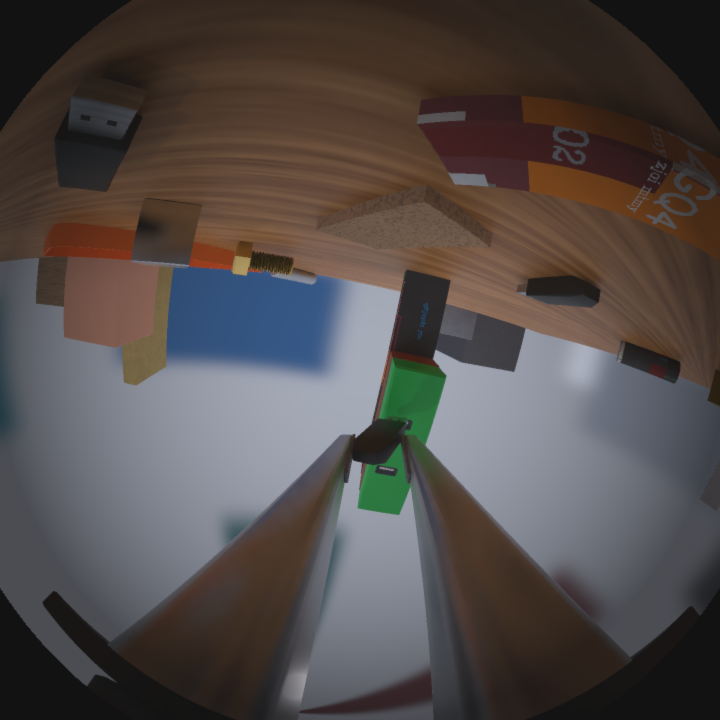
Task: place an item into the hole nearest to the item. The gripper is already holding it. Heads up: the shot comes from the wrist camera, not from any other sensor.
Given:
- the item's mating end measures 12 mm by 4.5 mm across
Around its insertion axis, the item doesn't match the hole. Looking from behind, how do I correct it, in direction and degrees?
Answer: Clockwise by 12°
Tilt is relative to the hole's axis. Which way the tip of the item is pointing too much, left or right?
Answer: It points too much to the right.
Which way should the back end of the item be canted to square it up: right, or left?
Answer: It should be canted right.
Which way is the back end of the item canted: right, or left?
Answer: It's canted left.
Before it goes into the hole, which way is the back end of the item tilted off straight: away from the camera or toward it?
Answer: The back end is tilted 8° toward the camera.
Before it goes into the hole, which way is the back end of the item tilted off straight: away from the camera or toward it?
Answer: The back end is tilted 8° toward the camera.
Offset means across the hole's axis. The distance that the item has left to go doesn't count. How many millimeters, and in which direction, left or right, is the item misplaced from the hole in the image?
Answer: 1.3 mm, left
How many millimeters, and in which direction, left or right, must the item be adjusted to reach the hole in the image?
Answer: 1.3 mm, right
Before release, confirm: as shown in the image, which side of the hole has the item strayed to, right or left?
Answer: Left
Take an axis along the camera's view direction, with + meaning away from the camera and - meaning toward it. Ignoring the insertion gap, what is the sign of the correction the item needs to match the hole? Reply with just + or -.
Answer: +
